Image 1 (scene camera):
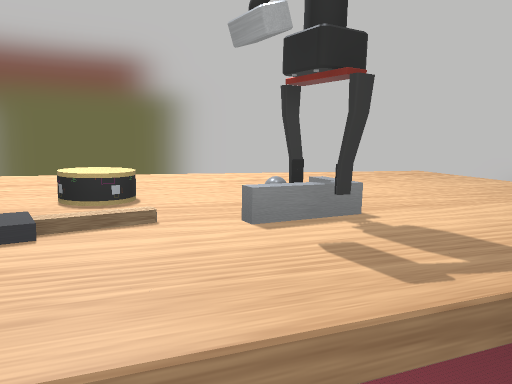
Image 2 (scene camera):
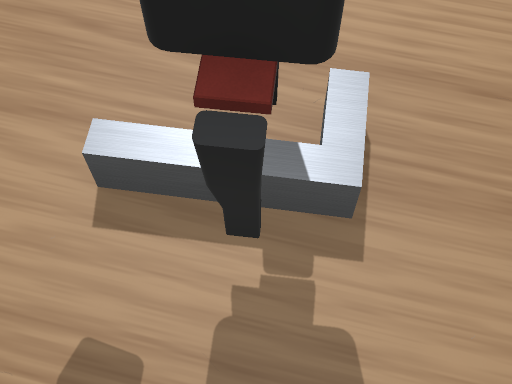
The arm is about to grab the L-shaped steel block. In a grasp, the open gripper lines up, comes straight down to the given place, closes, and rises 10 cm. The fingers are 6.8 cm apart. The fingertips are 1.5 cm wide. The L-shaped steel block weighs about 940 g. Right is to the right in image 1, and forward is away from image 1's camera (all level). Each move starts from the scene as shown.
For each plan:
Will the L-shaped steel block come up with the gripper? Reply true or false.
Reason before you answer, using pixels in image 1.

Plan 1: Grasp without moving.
Open fingertips: [297, 185] and [340, 193]
Their height above the table: 2.7 cm
Way in: clear.
The fingers overlap it by 0.6 cm from their tips.
Width at the pads: 2.0 cm
Once gripped, the pads press on it head-on.
Weight: about 940 g
Center of mass: [312, 198], 0.8 cm horizontally from the middle of where it's gripped
The pads can hold that.
Answer: true

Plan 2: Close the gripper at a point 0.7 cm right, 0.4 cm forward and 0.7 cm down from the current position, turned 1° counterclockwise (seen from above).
Open fingertips: [302, 191] and [347, 200]
Their height above the table: 2.0 cm
Way in: clear.
The fingers overlap it by 1.3 cm from their tips.
Width at the pads: 2.0 cm
Once gripped, the pads press on it head-on.
Weight: about 940 g
Center of mass: [312, 198], 1.1 cm horizontally from the middle of where it's gripped
The pads can hold that.
Answer: true

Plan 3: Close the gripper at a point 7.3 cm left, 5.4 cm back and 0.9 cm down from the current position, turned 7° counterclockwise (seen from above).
Open fingertips: [222, 200] and [267, 211]
Their height above the table: 1.8 cm
Way in: clear.
Between the pads: nothing. They close 0.2 cm to the side of it.
Answer: false

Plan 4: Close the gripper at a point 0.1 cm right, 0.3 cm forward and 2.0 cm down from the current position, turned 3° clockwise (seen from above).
Open fingertips: [298, 202] and [338, 214]
Their height above the table: 0.7 cm
Way in: clear.
The fingers overlap it by 2.6 cm from their tips.
Width at the pads: 2.0 cm
Once gripped, the pads press on it head-on.
Weight: about 940 g
Center of mass: [312, 198], 0.8 cm horizontally from the middle of where it's gripped
The pads can hold that.
Answer: true

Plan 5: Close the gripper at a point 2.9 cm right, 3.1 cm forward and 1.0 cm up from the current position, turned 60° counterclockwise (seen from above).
Open fingertips: [308, 176] and [371, 177]
Their height above the table: 3.7 cm
Way in: clear.
Between the pads: nothing. They close 0.4 cm short of it.
Answer: false

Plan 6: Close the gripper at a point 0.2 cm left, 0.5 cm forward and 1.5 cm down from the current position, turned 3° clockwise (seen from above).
Open fingertips: [295, 197] and [334, 208]
Their height above the table: 1.3 cm
Way in: clear.
The fingers overlap it by 2.1 cm from their tips.
Width at the pads: 1.9 cm
Once gripped, the pads press on it head-on.
Weight: about 940 g
Center of mass: [312, 198], 0.8 cm horizontally from the middle of where it's gripped
The pads can hold that.
Answer: true

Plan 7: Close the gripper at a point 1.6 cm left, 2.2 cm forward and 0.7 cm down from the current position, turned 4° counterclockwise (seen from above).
Open fingertips: [279, 188] and [320, 197]
Their height above the table: 2.0 cm
Way in: a finger hits the L-shaped steel block at [326, 183].
Answer: false

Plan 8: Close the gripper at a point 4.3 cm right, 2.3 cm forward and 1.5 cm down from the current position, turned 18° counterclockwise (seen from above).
Open fingertips: [326, 197] and [384, 205]
Their height above the table: 1.2 cm
Way in: a finger hits the L-shaped steel block at [330, 178].
Answer: false
